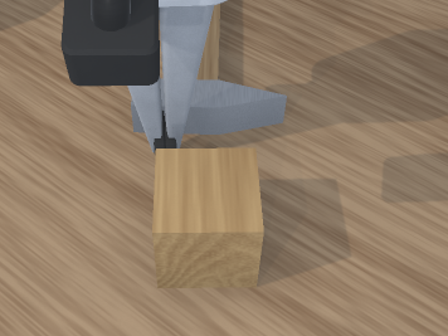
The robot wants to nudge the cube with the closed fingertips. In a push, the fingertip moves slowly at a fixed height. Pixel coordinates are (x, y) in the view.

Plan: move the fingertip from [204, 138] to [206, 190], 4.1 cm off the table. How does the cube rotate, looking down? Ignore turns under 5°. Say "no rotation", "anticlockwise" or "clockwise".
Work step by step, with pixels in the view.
In the view, it goes mostly down.
The center of mass is at [206, 218]. Projected to the push's height, it's at [206, 202].
The push's line passes through the center of mass.
Pushing down, through the center of mass, slides it with almost no turn.
Answer: no rotation
